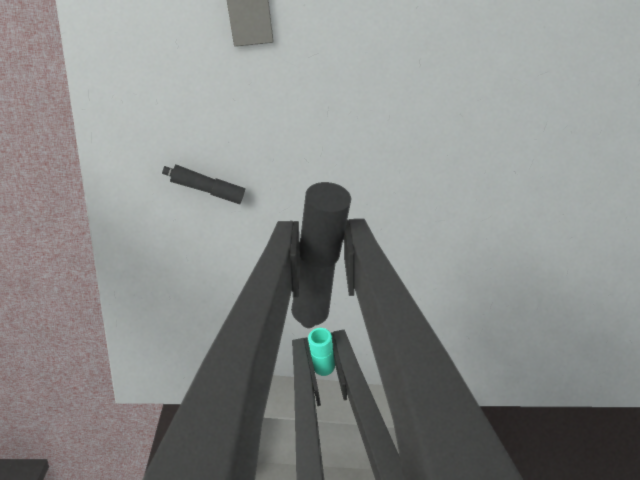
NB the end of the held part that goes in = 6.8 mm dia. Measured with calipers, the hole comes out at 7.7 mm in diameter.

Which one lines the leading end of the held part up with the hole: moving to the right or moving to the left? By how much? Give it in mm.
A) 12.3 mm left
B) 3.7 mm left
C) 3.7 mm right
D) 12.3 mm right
C
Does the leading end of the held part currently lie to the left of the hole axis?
Yes
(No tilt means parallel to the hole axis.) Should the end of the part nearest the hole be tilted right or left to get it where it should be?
right
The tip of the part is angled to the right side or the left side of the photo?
It is angled to the left side.
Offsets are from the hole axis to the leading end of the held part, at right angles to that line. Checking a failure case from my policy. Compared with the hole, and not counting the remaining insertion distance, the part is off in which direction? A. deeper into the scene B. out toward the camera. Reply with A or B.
B
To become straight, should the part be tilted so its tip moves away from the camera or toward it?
It should be tilted so its tip moves toward the camera.
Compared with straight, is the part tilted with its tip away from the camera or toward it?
It's tilted with its tip away from the camera.
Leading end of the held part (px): [308, 321]
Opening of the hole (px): [319, 336]
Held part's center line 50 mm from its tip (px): [322, 232]
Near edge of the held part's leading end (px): [309, 328]
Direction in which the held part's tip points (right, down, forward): [-0.11, 0.71, 0.70]
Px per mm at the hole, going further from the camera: 1.8
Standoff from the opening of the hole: 19.3 mm
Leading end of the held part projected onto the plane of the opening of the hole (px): [313, 350]
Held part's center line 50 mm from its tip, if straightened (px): [292, 228]
